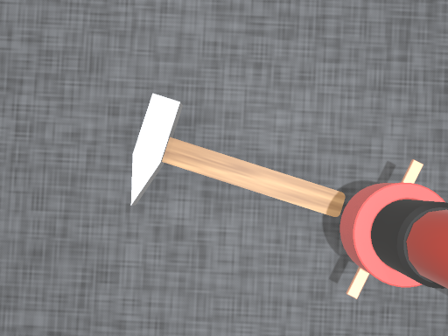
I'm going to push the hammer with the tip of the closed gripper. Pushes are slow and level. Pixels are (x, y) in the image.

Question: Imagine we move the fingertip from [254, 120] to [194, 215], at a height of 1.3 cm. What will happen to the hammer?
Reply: It slides, and turns clockwise by about 55° (seen from above).
